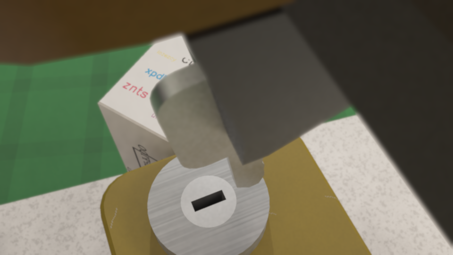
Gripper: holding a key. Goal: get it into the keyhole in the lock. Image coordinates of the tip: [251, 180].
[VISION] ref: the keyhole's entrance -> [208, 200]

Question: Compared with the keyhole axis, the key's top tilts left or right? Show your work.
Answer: Tip at [251, 180]
10 mm back along its center line: [248, 162]
If it were straight, that would be at [254, 160]
The difference has a component of 5.9 px left
At about 4.8 px/mm, that's 5.9 / 4.8 = 1.2 mm
Its top leans asin(1.2 / 10) = 7° that way, so its tip points right
Answer: Left
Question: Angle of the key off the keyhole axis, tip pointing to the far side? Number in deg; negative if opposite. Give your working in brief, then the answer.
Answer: If it were straight, the key would be seen about 26° from end-on
It's seen about 22° from end-on
Its top leans 26 - 22 = 4° to the near side, so its tip points to the far side
Answer: 4
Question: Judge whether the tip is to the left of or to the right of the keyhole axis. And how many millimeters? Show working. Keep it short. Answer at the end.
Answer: Tip at [251, 180], keyhole at [208, 200]
Gap along the axis ≈ 10.2 mm
Pushed straight in, it lands at [249, 198]
Its miss has a component of 41.2 px right
Scale that way ≈ 4.02 px/mm
Offset = 41.2 / 4.02 = 10.2 mm
Answer: Right, 10.2 mm
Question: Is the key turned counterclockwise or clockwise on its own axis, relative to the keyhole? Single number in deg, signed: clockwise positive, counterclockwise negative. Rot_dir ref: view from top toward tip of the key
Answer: 0
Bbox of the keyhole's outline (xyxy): [190, 189, 226, 212]
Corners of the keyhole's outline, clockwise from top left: [190, 201], [221, 189], [226, 199], [194, 212]
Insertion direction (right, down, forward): [0.00, 0.54, 0.84]
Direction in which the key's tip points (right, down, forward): [0.12, 0.48, 0.87]
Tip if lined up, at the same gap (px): [206, 183]
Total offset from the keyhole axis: 10.3 mm
